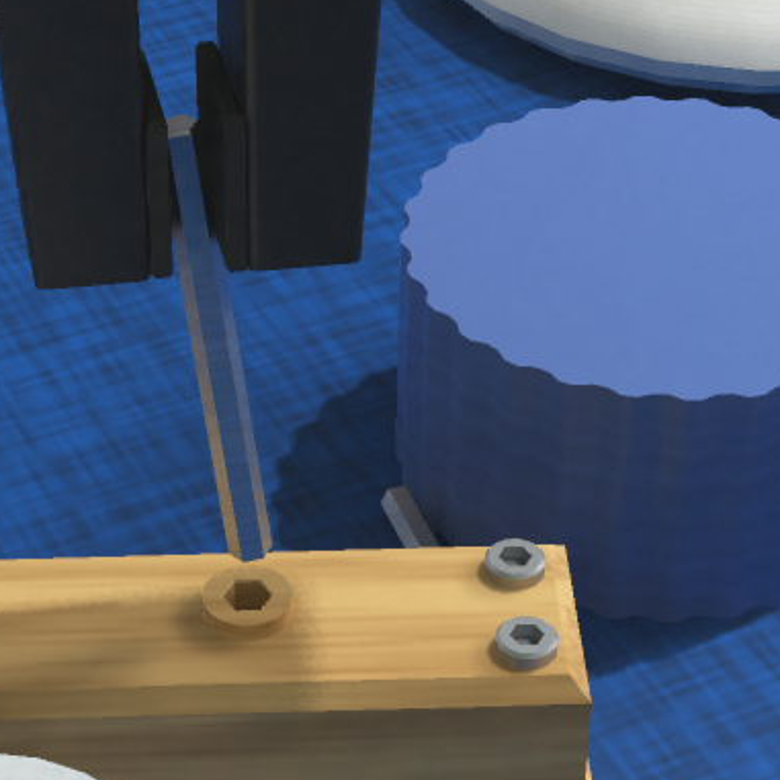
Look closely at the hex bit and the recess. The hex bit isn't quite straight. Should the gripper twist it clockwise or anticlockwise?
clockwise
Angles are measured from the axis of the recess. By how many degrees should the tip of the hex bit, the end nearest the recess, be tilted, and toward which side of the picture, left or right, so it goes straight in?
7° to the left
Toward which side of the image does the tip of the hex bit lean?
Right
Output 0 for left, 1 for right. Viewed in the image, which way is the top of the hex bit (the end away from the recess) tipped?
0
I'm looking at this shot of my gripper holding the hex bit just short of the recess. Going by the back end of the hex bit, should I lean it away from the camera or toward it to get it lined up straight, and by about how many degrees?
Toward the camera, 5°
